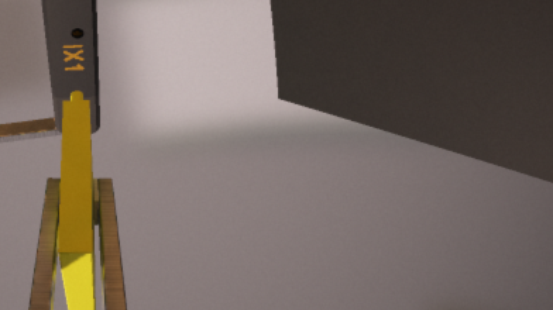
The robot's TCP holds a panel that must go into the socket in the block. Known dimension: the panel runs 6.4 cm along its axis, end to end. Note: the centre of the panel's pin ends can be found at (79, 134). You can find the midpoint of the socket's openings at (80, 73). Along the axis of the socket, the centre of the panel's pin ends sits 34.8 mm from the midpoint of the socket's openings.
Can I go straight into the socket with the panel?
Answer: Yes. It's lined up and straight, so slide it straight in.

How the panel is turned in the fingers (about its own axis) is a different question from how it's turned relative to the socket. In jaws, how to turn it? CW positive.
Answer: +3°

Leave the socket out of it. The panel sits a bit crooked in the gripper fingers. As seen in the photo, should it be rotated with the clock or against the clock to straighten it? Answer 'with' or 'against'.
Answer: with
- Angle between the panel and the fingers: 26°
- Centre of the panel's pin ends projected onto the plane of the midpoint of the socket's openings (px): (80, 73)
